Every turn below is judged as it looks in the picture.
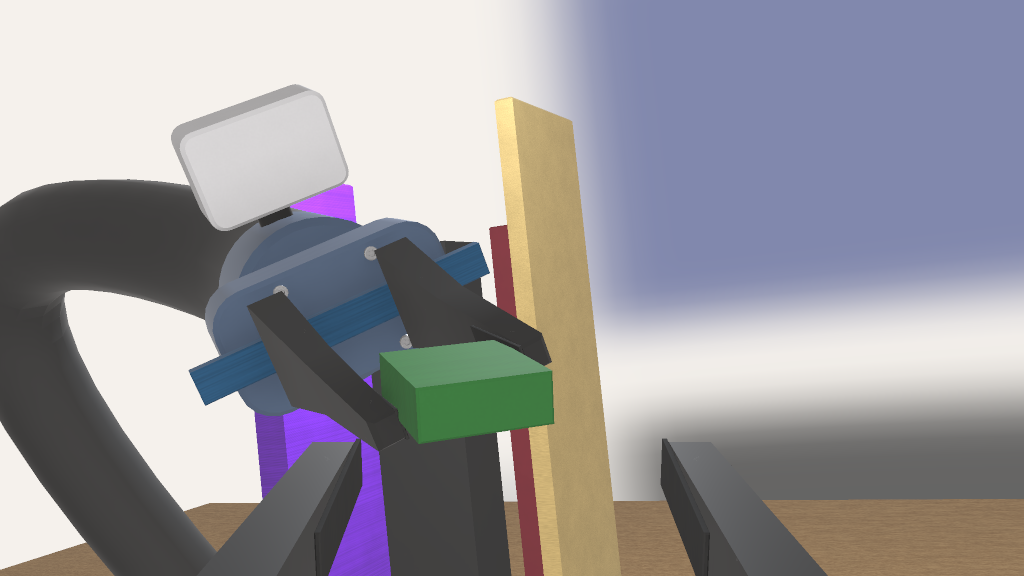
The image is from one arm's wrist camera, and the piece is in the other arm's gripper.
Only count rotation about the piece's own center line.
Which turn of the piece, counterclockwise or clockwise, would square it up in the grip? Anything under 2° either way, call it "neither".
counterclockwise

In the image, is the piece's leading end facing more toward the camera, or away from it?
toward
